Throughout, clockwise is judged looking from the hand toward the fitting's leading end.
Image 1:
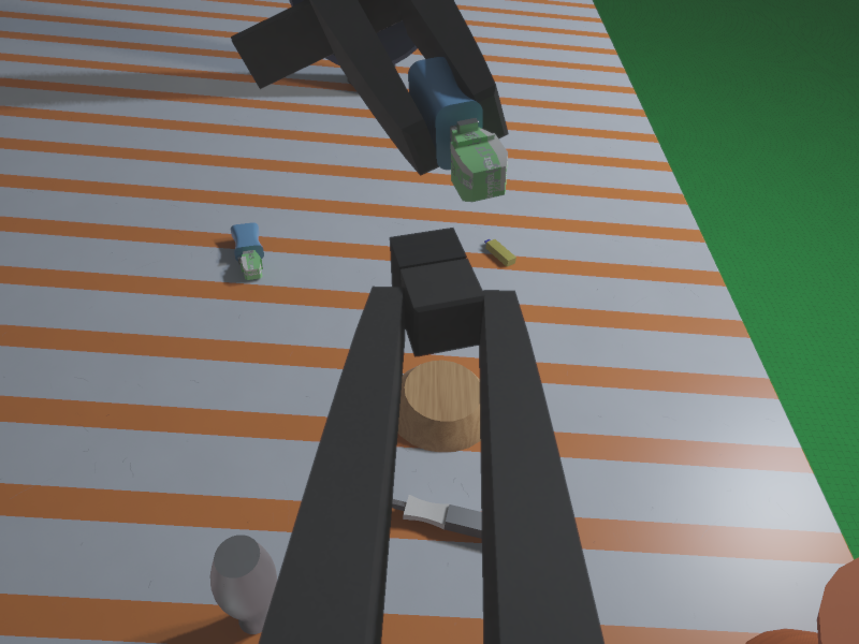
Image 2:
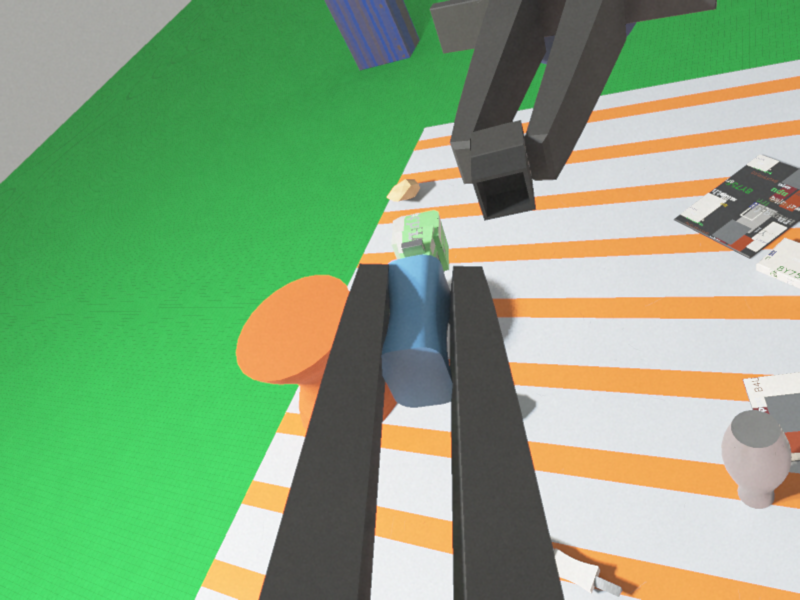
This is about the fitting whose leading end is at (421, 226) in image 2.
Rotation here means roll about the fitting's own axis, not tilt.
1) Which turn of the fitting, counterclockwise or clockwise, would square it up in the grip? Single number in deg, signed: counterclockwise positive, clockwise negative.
-16

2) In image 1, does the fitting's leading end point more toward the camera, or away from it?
toward
